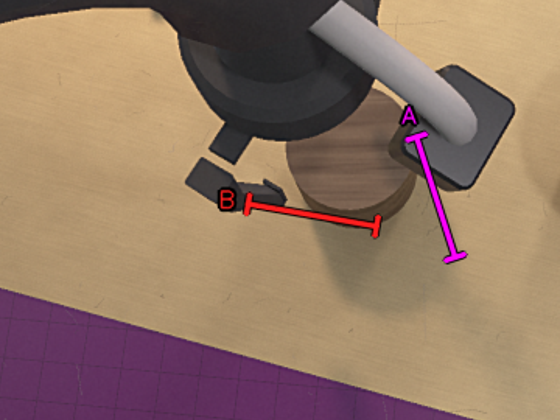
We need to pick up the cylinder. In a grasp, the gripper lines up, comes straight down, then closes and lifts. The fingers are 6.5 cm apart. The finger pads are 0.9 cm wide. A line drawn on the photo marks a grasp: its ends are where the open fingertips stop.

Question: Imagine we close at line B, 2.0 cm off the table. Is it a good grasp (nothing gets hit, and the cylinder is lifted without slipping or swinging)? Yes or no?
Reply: No
